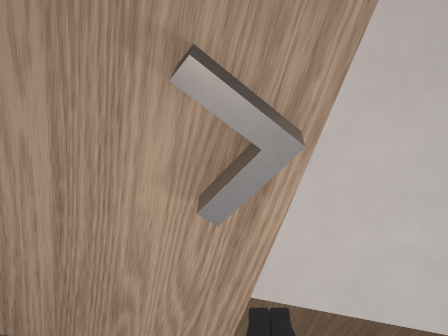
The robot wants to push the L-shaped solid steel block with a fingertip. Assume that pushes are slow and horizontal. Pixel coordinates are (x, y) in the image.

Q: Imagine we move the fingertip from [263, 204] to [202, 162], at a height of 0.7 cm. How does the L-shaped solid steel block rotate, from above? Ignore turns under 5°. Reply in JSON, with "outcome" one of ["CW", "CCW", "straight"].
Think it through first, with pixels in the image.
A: In the image, it goes mostly left.
The center of mass is at [239, 142].
The push's line passes below the center of mass.
Pushing left, below the center of mass, turns it clockwise.
Answer: {"outcome": "CW"}
